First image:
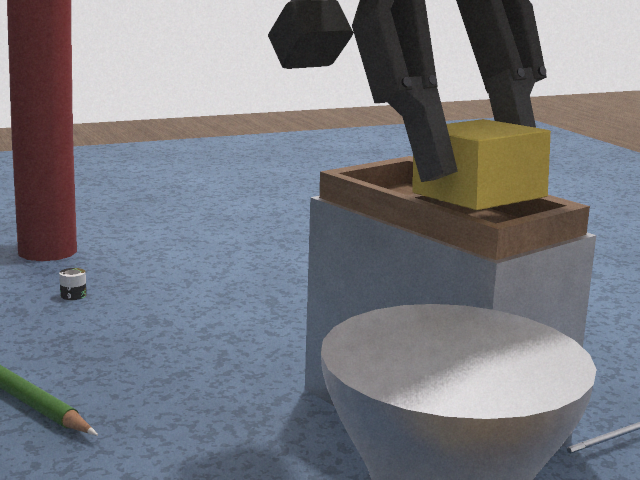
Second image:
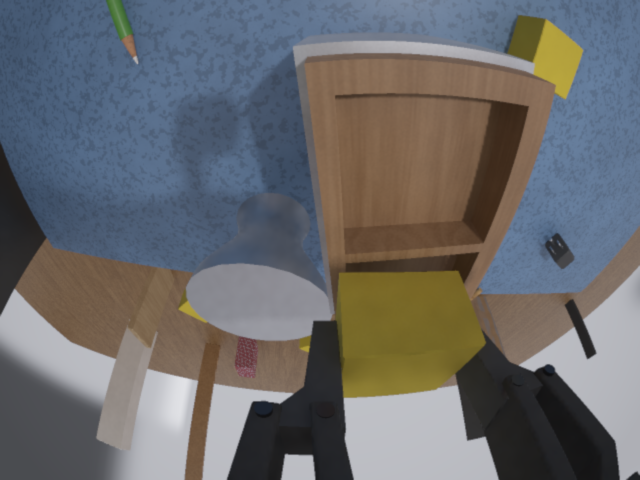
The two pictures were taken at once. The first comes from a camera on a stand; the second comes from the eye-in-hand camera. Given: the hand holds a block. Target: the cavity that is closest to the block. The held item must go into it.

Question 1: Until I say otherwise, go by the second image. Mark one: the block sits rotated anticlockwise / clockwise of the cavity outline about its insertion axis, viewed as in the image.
clockwise
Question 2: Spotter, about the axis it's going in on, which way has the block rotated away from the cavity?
Clockwise
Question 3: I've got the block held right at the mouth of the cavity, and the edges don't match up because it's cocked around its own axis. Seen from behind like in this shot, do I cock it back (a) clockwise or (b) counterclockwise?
b
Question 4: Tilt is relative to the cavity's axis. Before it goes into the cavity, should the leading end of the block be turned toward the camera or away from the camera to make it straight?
toward
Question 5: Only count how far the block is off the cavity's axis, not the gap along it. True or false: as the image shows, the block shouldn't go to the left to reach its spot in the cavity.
True
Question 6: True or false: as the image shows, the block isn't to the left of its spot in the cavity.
False
